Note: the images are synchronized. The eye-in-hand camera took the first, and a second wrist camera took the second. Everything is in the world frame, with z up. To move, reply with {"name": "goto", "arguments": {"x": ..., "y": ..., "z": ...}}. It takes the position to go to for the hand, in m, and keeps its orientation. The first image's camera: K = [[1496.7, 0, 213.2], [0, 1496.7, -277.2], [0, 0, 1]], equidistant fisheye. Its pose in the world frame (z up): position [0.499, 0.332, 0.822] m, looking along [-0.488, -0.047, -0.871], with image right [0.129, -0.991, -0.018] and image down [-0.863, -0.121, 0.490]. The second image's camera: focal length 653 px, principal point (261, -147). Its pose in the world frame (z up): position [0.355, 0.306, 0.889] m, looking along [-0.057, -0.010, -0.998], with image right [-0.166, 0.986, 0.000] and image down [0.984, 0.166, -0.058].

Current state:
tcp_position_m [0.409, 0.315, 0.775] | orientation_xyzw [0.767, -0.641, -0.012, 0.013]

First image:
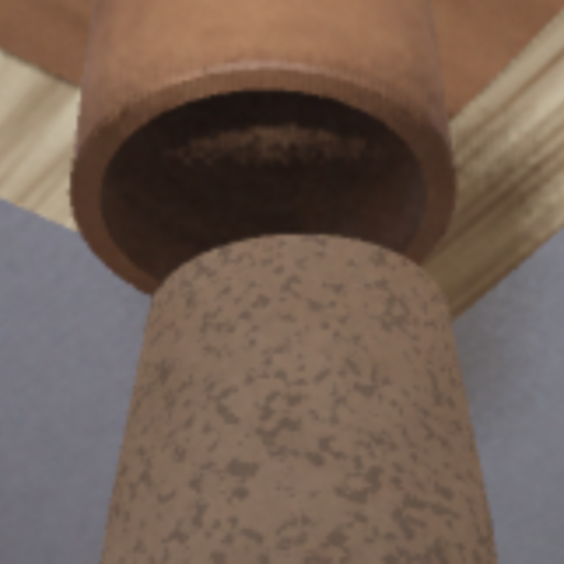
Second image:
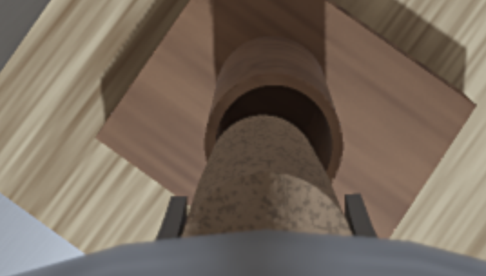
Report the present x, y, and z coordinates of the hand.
[0.409, 0.315, 0.775]
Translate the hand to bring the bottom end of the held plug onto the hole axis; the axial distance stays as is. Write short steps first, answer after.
Now at [0.409, 0.315, 0.775]
Move by [-0.001, 0.002, 0.000]
x: 0.409 - 0.001 = 0.408
y: 0.315 + 0.002 = 0.317
z: 0.775 + 0.000 = 0.775
=> {"name": "goto", "arguments": {"x": 0.408, "y": 0.317, "z": 0.775}}
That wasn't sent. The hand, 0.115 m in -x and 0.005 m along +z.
{"name": "goto", "arguments": {"x": 0.294, "y": 0.315, "z": 0.780}}
